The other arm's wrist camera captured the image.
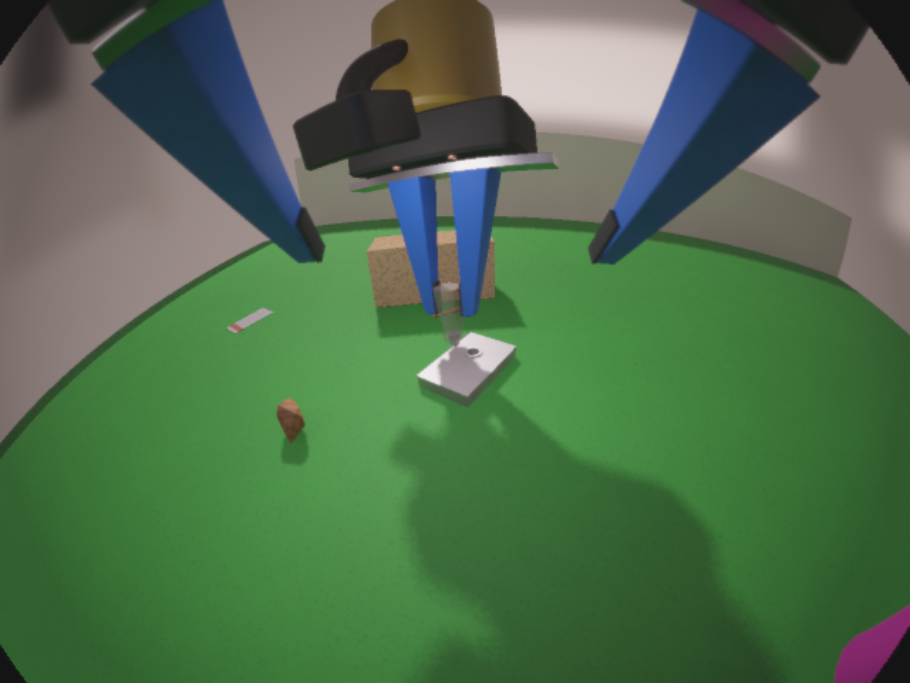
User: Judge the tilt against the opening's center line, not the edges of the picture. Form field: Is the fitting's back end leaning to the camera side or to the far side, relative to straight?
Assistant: The back end leans 5.6° to the far side.

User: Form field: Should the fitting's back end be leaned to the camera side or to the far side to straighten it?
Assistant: The back end should be leaned 5.6° to the camera side.

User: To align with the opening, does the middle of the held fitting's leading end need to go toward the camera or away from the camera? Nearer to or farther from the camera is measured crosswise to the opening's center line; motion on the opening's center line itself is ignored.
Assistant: toward

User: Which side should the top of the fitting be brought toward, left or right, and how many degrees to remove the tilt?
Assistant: Right, 3.9°

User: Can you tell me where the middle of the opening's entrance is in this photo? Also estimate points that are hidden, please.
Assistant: (473, 351)

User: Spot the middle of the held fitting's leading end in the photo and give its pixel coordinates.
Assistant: (455, 344)

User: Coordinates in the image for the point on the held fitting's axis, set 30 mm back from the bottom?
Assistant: (449, 299)

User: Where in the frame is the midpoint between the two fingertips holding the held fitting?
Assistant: (450, 314)

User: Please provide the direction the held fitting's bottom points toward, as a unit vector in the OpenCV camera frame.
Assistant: [0.12, 0.87, 0.47]

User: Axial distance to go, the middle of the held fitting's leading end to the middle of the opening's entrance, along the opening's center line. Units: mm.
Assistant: 0 mm

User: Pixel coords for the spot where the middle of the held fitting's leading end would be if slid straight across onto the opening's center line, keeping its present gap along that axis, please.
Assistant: (473, 350)

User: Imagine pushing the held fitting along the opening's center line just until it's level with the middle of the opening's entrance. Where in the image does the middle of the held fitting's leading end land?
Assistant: (455, 345)
